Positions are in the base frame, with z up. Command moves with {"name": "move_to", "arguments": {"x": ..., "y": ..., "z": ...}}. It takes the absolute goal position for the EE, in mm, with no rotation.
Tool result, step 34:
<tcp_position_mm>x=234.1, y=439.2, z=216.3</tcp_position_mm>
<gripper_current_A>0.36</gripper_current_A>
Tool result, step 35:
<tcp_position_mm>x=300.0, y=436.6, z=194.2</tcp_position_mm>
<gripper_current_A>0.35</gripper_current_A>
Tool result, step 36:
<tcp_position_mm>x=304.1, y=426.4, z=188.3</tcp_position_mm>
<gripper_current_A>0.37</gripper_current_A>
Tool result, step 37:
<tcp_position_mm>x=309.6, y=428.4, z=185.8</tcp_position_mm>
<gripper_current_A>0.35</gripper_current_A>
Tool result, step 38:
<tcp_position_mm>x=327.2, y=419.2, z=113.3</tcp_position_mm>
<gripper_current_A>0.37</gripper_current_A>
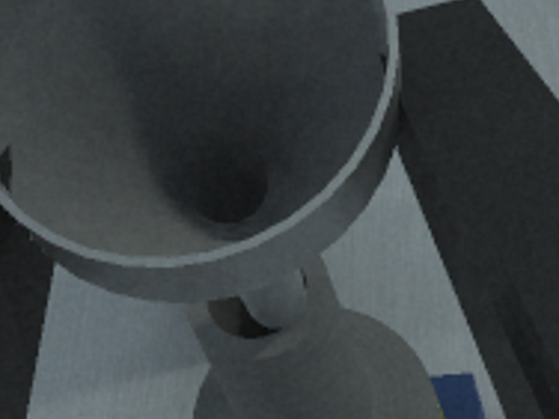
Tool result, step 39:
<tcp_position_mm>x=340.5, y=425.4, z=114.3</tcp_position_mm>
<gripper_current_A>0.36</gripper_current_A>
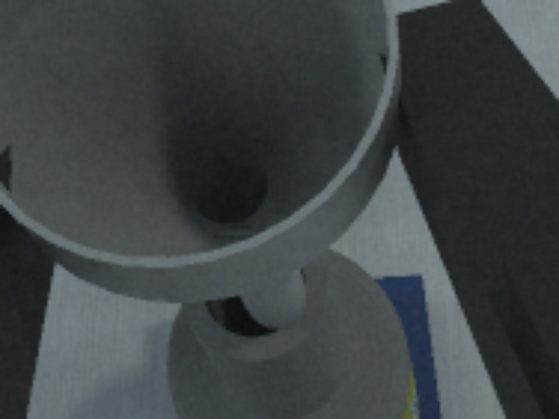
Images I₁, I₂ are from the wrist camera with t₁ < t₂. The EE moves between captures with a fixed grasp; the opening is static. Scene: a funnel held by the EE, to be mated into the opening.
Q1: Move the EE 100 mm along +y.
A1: {"name": "move_to", "arguments": {"x": 340.5, "y": 525.4, "z": 114.3}}
